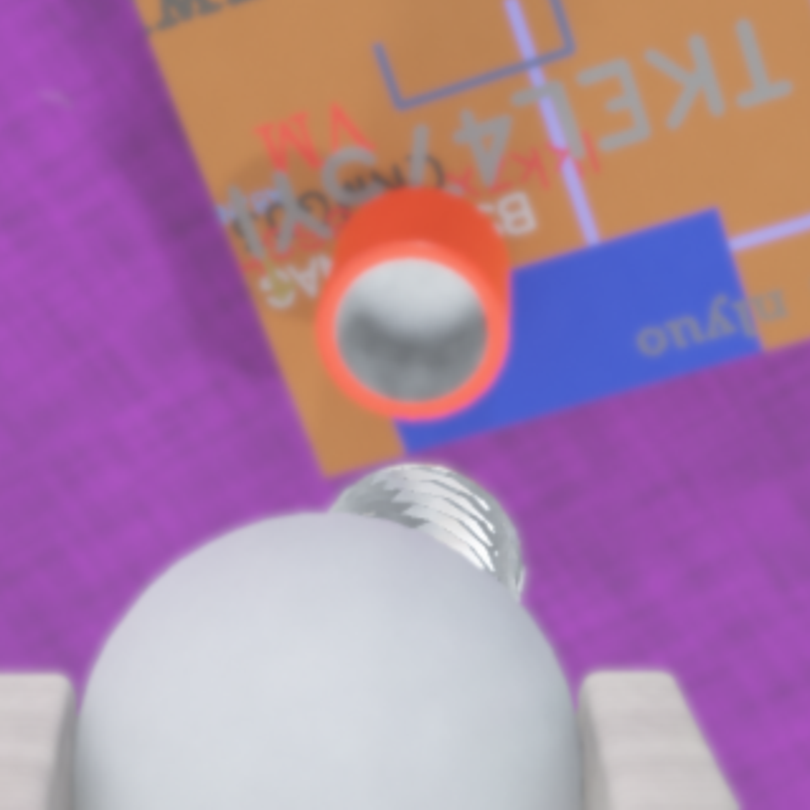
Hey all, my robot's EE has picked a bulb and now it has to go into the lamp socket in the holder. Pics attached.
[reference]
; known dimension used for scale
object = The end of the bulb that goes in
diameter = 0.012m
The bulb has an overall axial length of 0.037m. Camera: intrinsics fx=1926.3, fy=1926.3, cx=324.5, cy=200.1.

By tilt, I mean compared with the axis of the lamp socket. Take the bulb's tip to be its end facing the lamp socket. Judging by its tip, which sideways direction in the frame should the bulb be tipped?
Left
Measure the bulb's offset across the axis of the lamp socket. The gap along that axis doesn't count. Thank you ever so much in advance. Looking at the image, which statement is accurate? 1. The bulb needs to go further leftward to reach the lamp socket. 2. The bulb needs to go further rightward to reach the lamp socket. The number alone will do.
1
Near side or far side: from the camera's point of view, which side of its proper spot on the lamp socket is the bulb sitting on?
Near side
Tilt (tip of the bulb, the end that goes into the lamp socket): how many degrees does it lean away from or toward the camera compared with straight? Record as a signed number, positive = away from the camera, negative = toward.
6.9°
